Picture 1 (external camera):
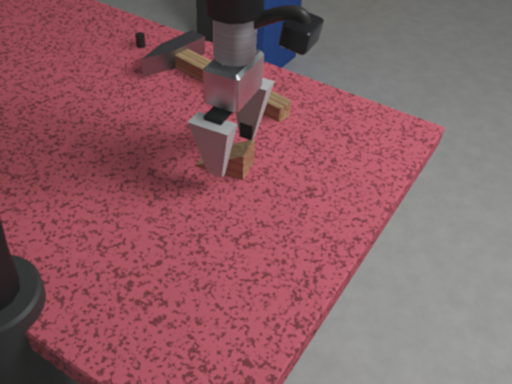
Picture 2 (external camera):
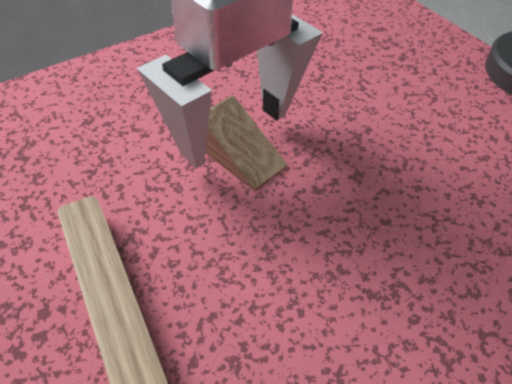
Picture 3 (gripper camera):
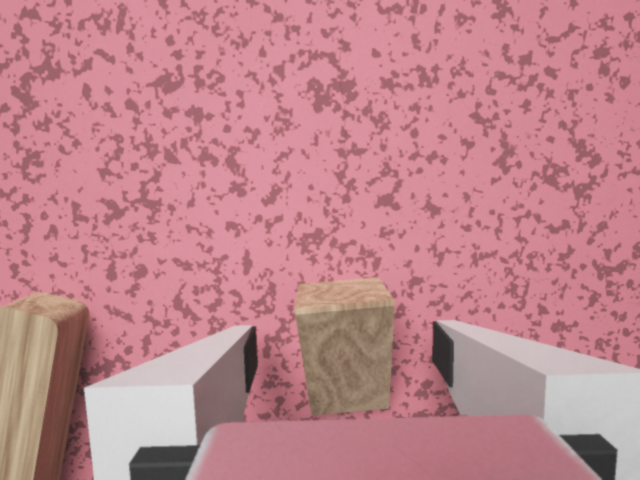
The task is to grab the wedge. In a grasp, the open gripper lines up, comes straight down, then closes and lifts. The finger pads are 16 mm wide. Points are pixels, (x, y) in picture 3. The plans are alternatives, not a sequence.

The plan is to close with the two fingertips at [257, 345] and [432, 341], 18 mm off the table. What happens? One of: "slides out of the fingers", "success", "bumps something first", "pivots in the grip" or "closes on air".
success

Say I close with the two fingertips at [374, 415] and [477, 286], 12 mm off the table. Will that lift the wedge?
No

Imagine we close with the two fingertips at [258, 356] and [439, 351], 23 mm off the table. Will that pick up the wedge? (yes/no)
yes
